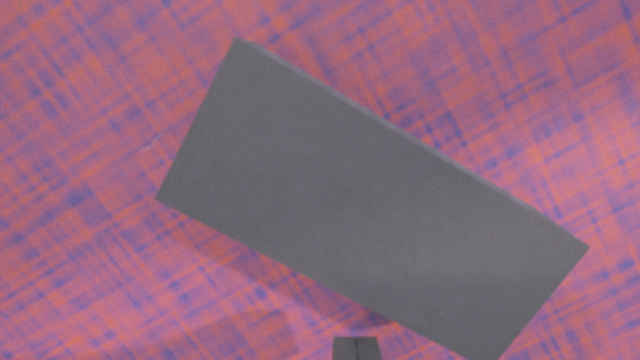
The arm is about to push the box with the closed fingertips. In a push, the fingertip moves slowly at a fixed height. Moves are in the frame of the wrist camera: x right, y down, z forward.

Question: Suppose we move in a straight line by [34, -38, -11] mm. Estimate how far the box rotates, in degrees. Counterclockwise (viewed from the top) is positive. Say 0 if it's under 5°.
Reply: 41

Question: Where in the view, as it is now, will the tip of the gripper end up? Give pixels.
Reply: [487, 229]

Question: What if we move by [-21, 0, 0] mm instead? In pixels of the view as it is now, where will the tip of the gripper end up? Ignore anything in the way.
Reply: [281, 358]
